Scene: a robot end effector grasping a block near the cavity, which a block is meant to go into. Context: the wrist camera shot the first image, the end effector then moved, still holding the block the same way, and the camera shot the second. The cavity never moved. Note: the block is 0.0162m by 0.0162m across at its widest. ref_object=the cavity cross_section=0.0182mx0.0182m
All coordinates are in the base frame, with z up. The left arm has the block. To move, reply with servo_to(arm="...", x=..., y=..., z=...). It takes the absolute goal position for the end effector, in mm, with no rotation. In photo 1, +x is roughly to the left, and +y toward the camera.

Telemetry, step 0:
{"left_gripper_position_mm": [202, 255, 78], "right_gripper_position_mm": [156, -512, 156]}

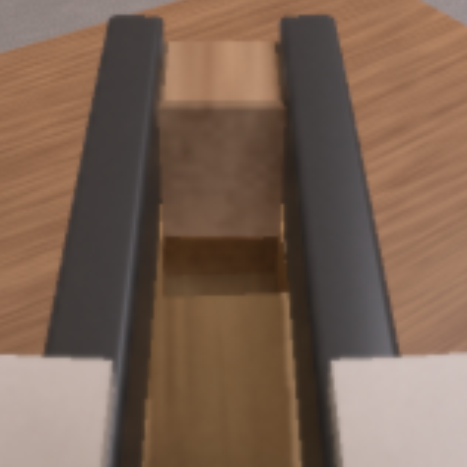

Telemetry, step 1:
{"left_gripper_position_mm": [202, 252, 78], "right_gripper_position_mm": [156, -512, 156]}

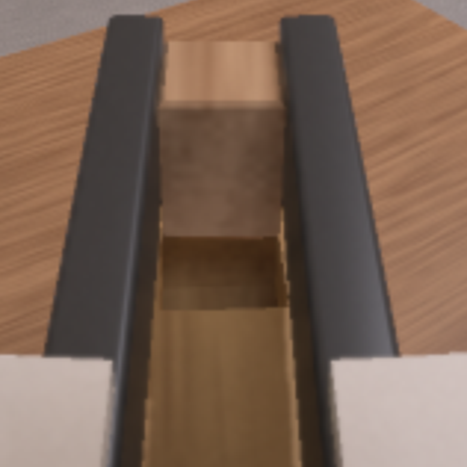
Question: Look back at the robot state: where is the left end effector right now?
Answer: [202, 252, 78]
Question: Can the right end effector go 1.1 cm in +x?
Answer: servo_to(arm="right", x=167, y=-512, z=156)
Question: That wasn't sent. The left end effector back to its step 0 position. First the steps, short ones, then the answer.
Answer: Now at [202, 252, 78]
Move by [0, 3, 0]
x: 202 + 0 = 202
y: 252 + 3 = 255
z: 78 + 0 = 78
So: servo_to(arm="left", x=202, y=255, z=78)
